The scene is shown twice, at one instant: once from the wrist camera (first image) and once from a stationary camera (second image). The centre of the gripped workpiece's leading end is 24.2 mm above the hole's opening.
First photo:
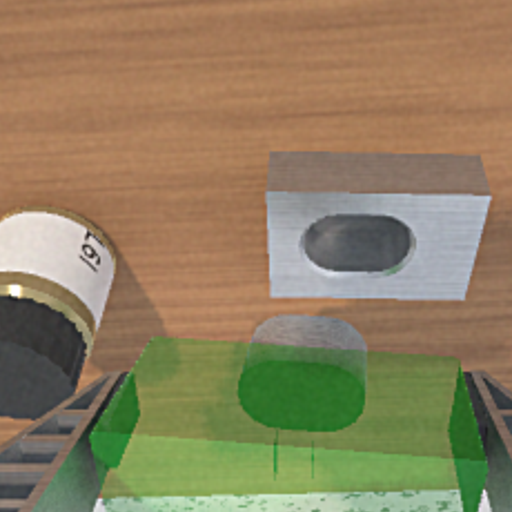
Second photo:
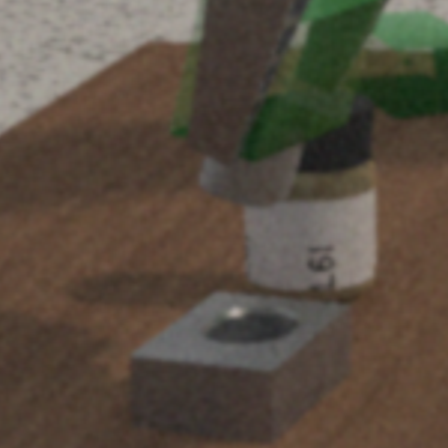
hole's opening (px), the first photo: (357, 247)
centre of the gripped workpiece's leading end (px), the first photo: (308, 347)
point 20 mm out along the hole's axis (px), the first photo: (360, 313)
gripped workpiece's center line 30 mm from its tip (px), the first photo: (292, 449)
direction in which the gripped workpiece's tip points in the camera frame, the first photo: [0.09, -0.57, 0.82]
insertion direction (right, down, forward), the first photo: [0.01, -0.76, 0.65]
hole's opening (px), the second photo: (252, 325)
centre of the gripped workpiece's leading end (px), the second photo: (243, 191)
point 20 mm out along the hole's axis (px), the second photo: (251, 226)
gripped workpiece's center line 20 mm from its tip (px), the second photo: (270, 94)
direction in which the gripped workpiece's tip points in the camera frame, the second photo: [-0.23, 0.87, 0.44]
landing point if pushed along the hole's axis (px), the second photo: (244, 308)
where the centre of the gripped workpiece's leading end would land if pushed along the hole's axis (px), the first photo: (310, 266)
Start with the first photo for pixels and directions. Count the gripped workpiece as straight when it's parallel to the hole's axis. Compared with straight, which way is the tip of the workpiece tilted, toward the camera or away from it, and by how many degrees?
Away from the camera, 14.9°
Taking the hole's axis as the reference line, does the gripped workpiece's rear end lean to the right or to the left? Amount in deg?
left, 3.9°
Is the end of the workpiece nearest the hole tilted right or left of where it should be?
right
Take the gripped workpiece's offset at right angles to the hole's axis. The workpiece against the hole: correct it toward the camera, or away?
toward the camera
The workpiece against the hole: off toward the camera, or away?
away
